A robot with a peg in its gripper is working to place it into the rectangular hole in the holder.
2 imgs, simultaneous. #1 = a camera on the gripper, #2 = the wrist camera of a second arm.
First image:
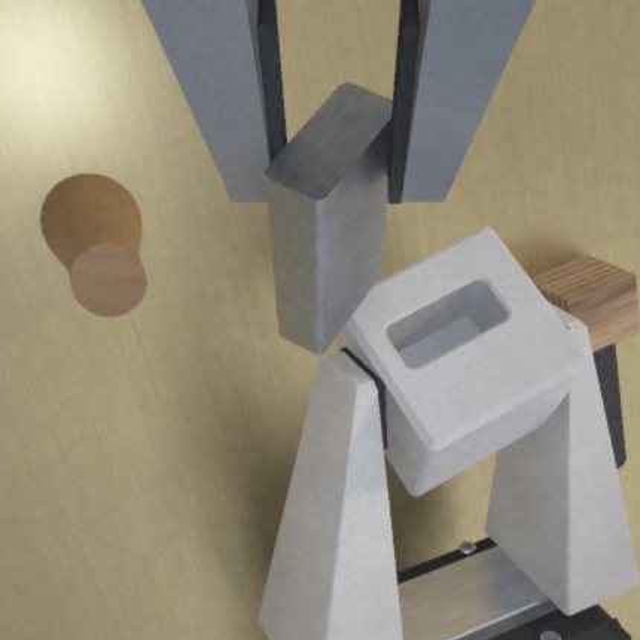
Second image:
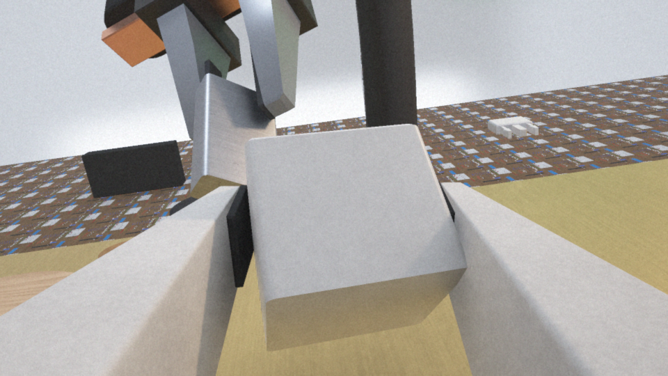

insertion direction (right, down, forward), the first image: [-0.01, 0.34, 0.94]
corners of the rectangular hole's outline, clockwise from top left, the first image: (382,327), (482,274), (511,315), (410,370)
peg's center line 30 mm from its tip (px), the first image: (332,178)
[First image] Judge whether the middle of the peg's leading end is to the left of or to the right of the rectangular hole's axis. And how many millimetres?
left, 22 mm
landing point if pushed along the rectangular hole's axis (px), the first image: (330,316)
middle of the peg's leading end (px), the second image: (237,196)
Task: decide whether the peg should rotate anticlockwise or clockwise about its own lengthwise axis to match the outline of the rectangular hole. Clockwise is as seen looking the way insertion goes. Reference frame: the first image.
clockwise
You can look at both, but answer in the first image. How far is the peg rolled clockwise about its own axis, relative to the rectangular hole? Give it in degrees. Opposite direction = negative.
-29
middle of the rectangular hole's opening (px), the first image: (447,321)
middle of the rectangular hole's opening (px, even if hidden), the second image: (317,181)
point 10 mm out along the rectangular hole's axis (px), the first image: (455,294)
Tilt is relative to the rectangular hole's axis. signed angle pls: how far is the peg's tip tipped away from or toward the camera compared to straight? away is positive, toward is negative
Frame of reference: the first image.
-8°
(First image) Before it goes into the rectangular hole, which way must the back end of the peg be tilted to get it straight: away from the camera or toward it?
The back end must be tilted 8° toward the camera.
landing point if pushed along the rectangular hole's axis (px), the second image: (240,215)
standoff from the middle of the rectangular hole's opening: 6 mm
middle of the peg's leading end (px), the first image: (330,301)
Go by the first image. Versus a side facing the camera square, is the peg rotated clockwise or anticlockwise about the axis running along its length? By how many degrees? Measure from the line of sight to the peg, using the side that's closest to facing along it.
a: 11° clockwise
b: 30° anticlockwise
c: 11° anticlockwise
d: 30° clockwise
d
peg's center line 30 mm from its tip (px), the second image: (235,114)
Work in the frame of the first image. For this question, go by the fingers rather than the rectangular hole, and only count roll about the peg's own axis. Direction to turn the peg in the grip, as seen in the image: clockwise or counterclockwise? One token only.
counterclockwise
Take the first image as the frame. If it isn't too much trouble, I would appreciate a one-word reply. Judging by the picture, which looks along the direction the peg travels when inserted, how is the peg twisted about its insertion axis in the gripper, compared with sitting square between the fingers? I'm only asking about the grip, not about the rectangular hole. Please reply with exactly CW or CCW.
CW
